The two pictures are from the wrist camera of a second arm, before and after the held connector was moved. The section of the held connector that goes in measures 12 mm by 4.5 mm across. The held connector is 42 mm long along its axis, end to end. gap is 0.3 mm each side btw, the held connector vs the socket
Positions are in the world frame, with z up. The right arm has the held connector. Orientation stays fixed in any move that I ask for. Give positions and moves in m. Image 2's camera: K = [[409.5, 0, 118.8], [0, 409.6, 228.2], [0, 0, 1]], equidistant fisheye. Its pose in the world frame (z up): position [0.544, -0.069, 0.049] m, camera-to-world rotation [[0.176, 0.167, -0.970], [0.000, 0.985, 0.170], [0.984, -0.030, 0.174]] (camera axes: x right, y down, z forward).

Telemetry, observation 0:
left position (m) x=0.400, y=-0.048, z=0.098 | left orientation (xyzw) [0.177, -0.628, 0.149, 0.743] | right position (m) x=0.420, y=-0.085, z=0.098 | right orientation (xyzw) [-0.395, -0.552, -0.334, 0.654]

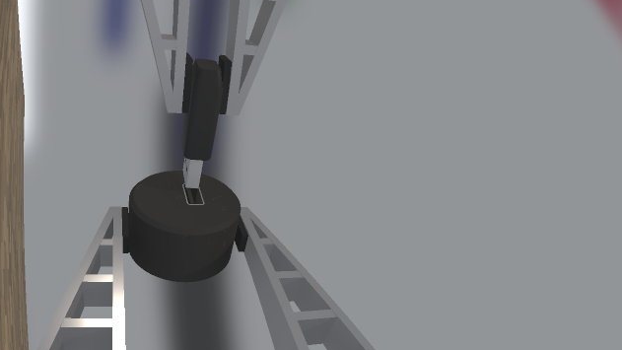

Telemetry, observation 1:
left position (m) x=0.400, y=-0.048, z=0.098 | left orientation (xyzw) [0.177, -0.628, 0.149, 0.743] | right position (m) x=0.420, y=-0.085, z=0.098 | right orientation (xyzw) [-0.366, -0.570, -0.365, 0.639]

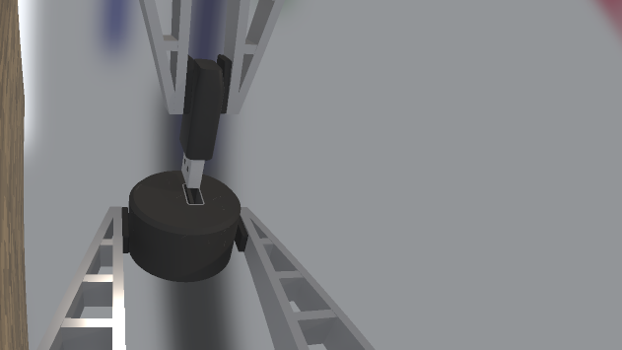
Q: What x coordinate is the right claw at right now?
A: 0.420
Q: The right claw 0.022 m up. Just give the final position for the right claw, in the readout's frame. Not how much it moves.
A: x=0.420, y=-0.085, z=0.120
